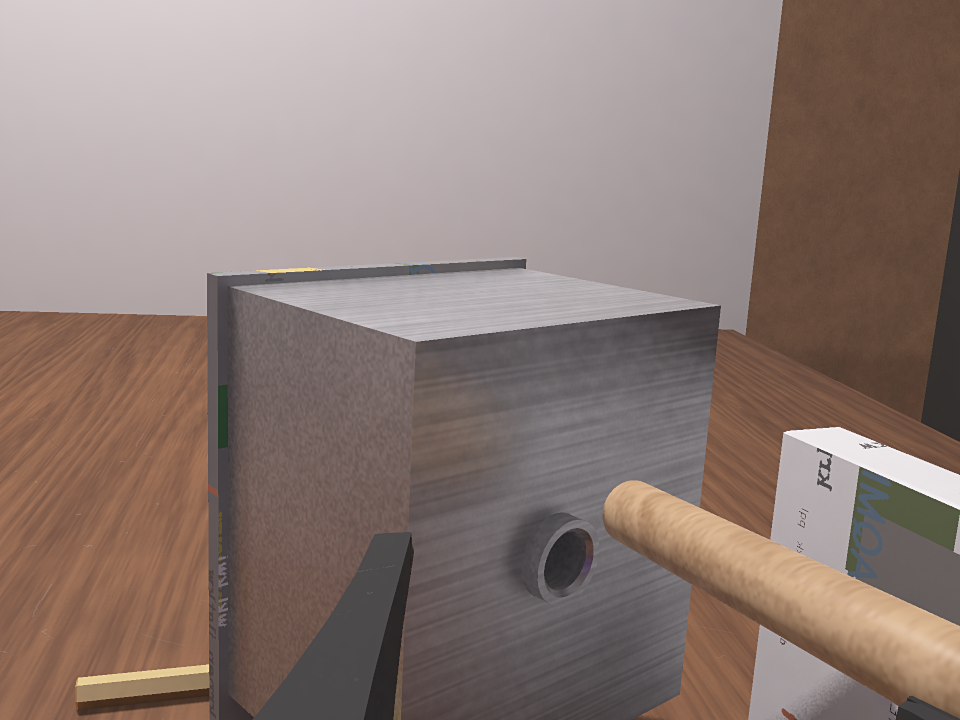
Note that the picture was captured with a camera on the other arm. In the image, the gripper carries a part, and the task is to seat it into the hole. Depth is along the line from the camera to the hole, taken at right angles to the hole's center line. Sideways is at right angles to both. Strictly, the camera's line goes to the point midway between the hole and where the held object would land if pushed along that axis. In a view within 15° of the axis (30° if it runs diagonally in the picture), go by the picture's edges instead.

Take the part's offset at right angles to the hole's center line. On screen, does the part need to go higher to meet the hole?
No
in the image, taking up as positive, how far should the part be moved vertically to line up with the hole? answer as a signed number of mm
-13 mm
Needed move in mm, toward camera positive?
-7 mm
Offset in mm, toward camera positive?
7 mm
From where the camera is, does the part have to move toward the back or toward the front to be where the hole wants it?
back
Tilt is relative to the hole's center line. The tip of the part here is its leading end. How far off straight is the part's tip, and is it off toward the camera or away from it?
21°, away from the camera
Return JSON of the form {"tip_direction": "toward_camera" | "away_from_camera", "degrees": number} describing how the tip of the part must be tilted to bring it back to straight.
{"tip_direction": "toward_camera", "degrees": 21}
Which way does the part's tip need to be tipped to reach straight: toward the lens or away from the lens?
Toward the lens, by 21°.
